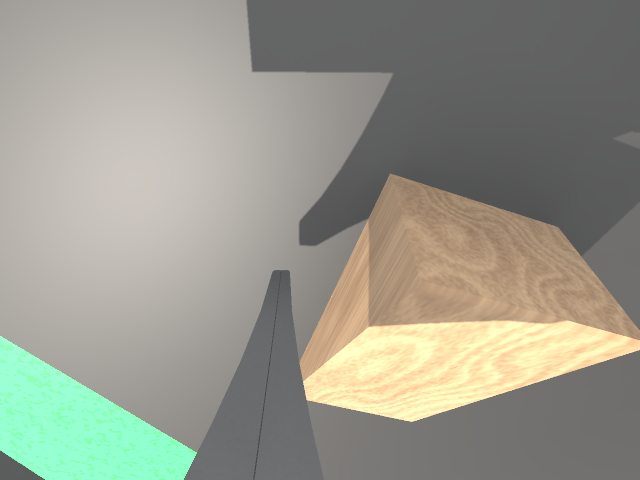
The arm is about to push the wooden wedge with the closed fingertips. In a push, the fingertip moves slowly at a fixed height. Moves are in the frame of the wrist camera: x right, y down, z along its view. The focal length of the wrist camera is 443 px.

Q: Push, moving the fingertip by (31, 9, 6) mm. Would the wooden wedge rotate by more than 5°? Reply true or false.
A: false

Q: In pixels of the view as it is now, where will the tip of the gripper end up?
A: (389, 307)

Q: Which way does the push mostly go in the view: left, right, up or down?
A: right

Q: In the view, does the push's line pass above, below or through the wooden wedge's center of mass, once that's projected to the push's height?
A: Through it

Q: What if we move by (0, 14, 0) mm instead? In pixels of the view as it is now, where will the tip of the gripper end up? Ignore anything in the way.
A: (282, 330)

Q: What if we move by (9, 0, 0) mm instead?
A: (315, 279)
